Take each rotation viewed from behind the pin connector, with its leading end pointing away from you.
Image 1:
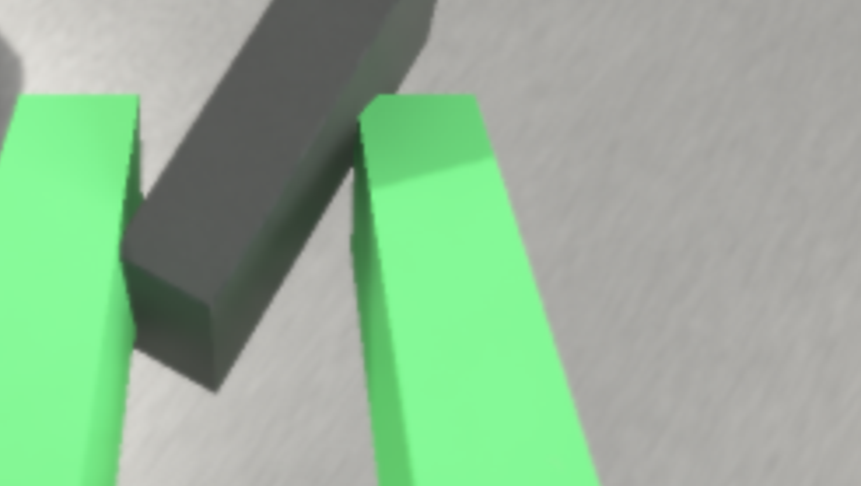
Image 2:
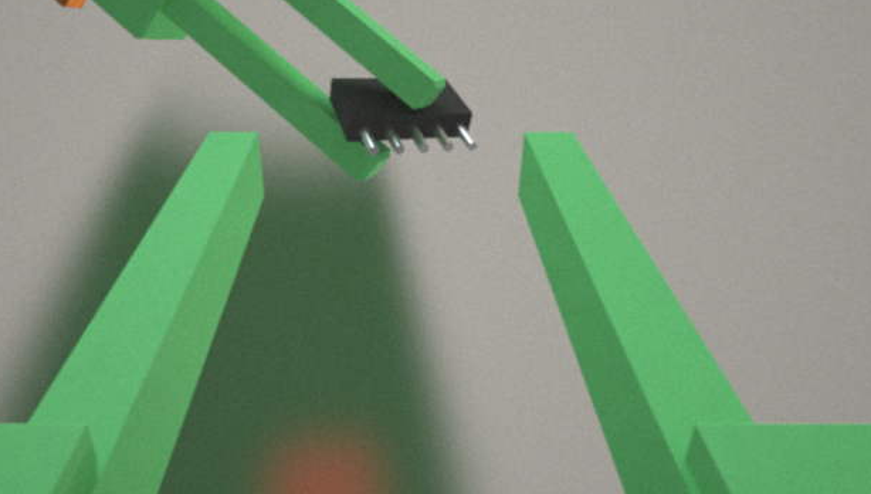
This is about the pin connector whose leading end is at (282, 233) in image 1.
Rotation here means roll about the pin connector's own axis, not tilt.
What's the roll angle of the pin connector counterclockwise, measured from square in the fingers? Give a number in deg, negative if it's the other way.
-30
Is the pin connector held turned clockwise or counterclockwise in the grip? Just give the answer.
clockwise
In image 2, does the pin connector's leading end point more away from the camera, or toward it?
toward
